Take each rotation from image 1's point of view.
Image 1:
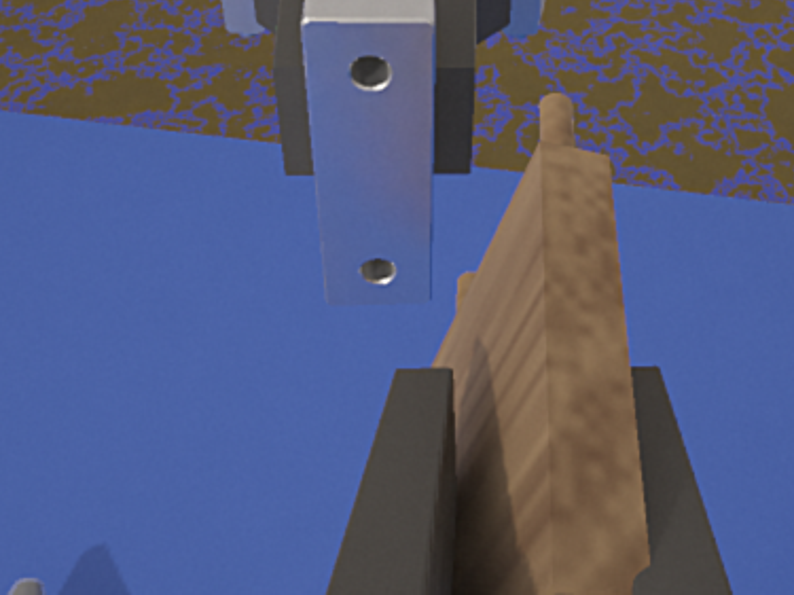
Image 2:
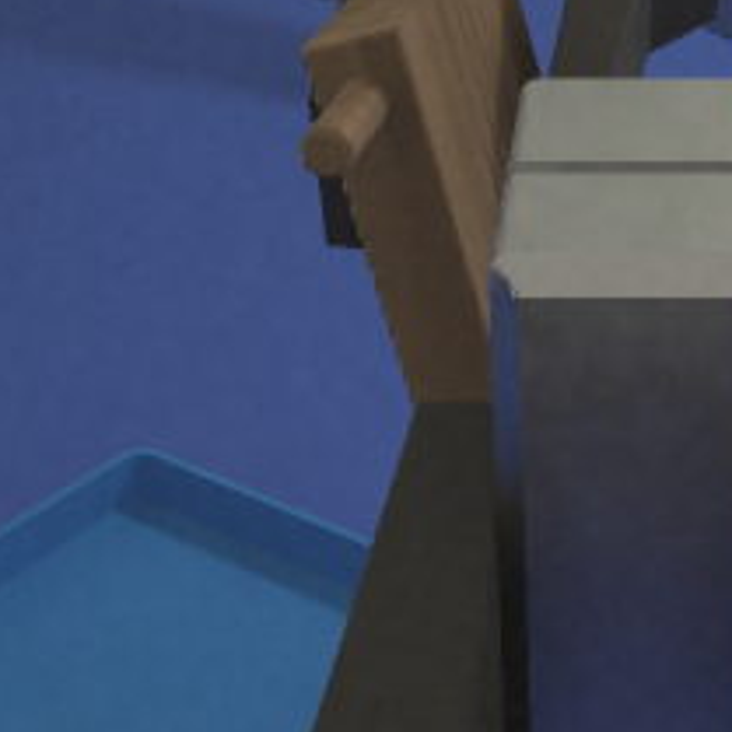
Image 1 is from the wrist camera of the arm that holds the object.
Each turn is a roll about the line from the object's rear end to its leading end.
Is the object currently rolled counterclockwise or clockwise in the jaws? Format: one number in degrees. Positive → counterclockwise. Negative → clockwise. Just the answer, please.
-19
